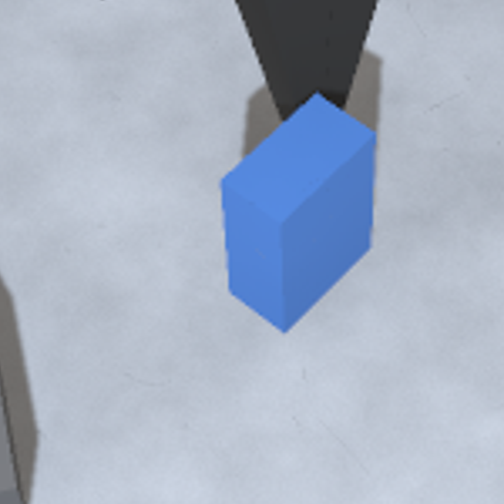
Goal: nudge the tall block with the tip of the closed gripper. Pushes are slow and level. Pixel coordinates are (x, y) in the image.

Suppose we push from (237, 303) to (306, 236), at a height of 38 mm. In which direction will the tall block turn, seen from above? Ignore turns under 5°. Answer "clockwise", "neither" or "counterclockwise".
counterclockwise
